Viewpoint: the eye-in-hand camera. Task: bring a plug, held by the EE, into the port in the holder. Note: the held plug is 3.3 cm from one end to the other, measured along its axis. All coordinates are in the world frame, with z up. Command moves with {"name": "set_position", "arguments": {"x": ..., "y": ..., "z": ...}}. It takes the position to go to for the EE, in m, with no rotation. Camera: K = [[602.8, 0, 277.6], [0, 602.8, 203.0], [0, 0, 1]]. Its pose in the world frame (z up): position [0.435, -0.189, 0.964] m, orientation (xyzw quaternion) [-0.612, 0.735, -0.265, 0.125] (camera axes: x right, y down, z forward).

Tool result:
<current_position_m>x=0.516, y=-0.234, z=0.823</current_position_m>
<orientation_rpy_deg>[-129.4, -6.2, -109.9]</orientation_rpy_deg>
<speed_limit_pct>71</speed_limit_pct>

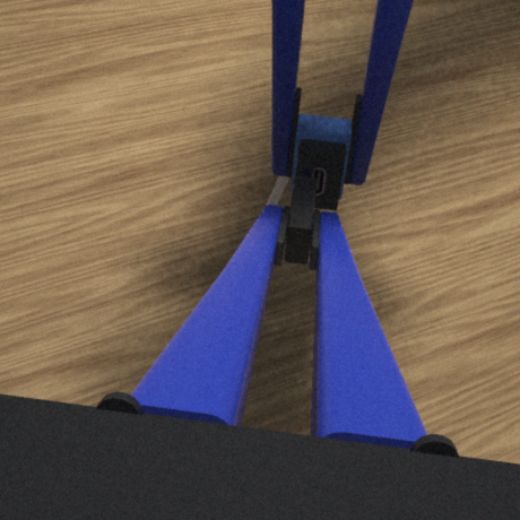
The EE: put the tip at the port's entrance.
{"name": "set_position", "arguments": {"x": 0.517, "y": -0.239, "z": 0.821}}
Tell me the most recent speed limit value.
71%
